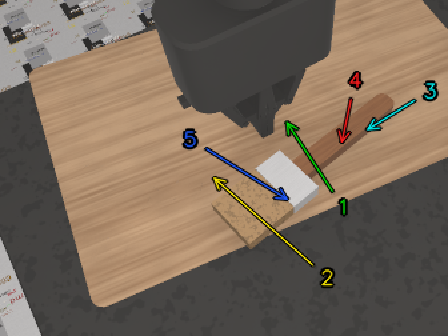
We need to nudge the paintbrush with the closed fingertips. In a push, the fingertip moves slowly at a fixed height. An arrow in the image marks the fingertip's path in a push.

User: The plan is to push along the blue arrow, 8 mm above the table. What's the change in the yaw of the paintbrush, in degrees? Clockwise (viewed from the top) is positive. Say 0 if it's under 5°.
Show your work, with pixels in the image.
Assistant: The push goes from (206, 148) to (286, 199).
In the image, it goes mostly right.
The center of mass is at (299, 171).
The push's line passes below the center of mass.
Pushing right, below the center of mass, turns it counterclockwise.
Answer: -23
